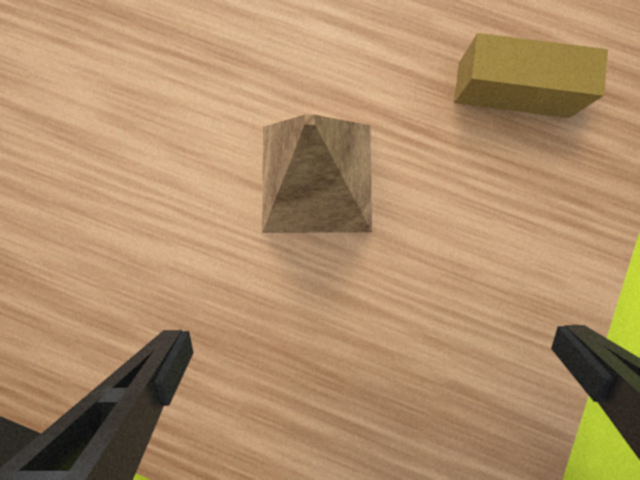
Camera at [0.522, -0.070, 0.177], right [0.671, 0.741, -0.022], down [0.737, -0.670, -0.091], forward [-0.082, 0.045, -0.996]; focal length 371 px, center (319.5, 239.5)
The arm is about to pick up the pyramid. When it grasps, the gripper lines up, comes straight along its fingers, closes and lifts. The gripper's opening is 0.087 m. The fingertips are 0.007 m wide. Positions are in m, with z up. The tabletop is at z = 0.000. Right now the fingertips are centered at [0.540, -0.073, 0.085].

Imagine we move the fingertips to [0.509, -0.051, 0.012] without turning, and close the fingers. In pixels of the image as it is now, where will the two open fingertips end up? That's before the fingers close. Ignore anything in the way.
[244, 224] and [439, 221]

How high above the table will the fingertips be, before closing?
0.012 m

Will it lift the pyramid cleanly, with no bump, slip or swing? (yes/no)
no
